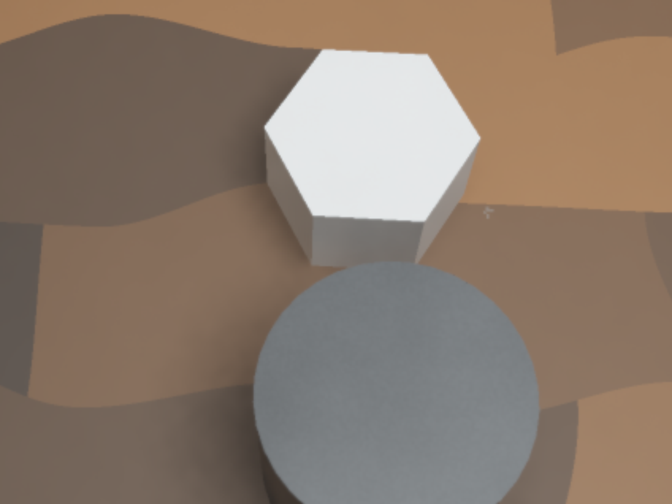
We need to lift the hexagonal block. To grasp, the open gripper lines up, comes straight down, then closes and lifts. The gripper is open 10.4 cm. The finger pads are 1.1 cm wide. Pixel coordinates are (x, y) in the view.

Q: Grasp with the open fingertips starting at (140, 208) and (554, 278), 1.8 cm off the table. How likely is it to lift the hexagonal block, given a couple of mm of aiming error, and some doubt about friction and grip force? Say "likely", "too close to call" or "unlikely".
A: too close to call
